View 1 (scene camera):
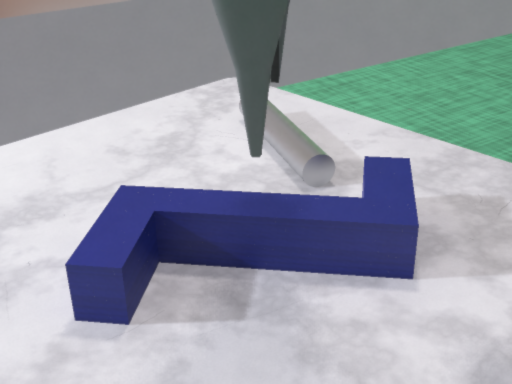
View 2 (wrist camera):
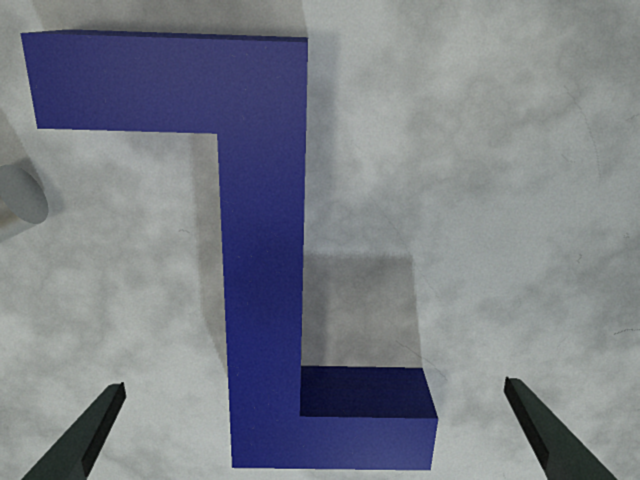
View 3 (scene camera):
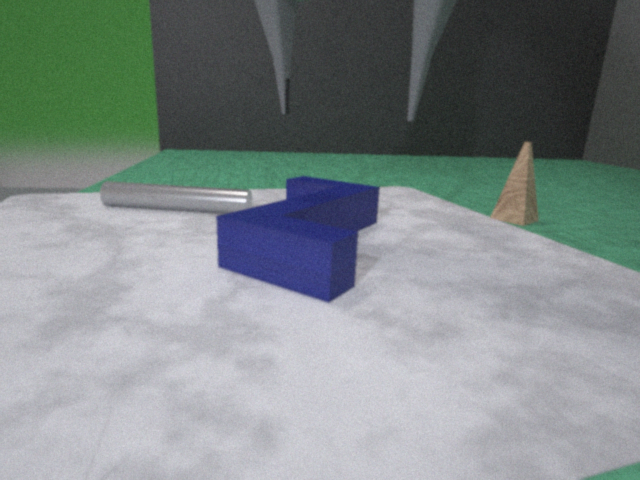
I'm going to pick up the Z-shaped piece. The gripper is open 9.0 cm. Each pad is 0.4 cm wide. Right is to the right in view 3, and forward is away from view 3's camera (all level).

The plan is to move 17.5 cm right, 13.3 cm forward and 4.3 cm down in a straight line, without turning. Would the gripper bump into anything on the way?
No.
